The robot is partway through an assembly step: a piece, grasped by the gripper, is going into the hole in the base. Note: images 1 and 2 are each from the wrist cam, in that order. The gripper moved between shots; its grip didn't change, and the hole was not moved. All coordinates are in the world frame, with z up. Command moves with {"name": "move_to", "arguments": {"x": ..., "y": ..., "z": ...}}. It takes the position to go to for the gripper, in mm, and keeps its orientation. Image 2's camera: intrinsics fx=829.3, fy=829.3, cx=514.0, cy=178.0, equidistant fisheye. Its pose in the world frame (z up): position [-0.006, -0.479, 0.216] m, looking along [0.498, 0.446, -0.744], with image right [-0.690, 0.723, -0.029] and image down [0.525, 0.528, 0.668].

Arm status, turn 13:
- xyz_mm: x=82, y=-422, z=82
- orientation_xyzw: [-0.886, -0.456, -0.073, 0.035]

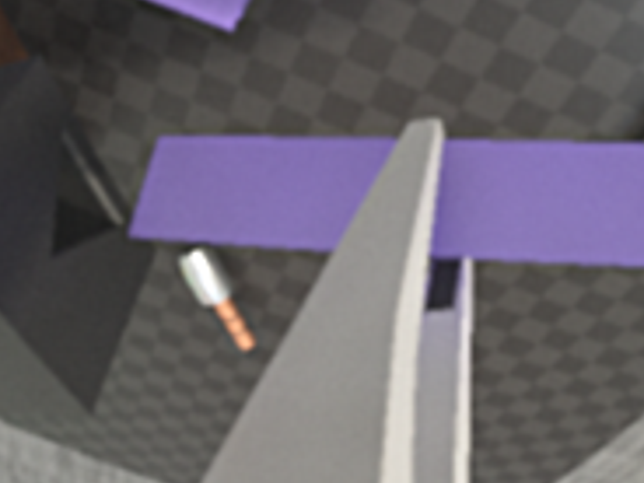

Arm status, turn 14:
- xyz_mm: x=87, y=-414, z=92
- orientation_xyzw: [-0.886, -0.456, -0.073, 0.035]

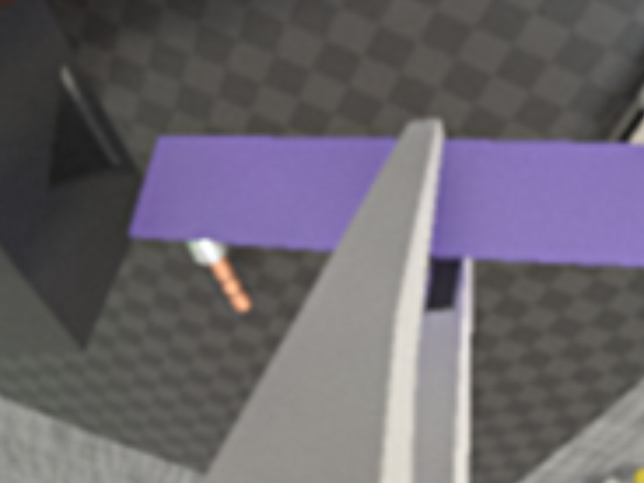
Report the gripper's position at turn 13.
x=82, y=-422, z=82

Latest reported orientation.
[-0.886, -0.456, -0.073, 0.035]
